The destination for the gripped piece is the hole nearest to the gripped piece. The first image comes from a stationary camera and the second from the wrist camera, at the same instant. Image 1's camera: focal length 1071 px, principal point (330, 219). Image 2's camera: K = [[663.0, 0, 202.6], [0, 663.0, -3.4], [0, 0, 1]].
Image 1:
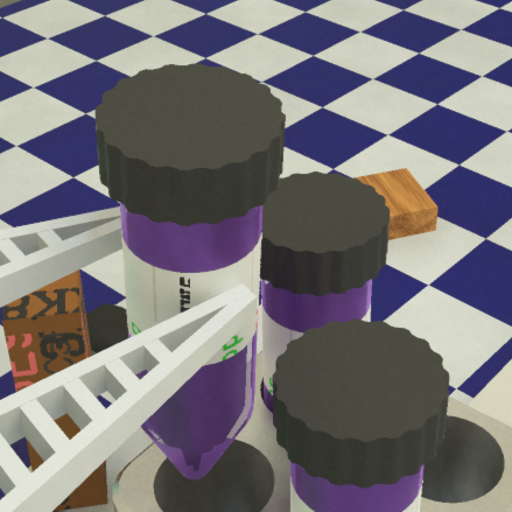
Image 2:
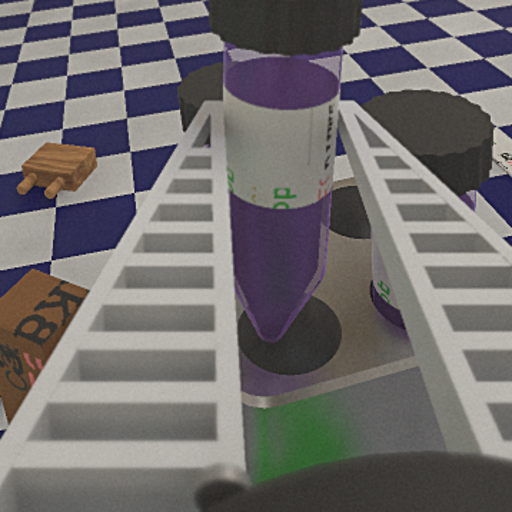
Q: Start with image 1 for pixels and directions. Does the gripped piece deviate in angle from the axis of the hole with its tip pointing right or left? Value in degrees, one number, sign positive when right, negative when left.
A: -2
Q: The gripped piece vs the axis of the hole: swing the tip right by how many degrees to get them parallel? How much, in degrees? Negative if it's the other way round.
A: 2
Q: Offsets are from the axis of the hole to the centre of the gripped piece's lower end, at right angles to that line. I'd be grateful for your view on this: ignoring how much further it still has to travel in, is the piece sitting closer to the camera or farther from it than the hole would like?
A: farther
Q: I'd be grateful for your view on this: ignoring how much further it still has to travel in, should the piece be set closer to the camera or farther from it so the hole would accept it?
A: closer
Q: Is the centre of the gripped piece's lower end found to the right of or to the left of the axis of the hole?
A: Left
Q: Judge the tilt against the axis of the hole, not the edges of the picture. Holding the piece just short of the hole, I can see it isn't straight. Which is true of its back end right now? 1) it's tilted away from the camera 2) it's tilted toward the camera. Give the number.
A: 2
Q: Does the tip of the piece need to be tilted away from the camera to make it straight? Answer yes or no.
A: no
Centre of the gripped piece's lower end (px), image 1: (194, 468)
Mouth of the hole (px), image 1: (214, 481)
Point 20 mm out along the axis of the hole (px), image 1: (210, 423)
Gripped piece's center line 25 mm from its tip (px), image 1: (194, 401)
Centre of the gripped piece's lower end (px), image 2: (270, 332)
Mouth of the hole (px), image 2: (288, 329)
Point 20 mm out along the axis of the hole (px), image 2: (284, 272)
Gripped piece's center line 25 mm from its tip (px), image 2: (273, 259)
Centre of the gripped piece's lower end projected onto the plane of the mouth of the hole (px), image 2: (270, 337)
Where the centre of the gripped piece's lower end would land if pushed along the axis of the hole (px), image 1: (195, 473)
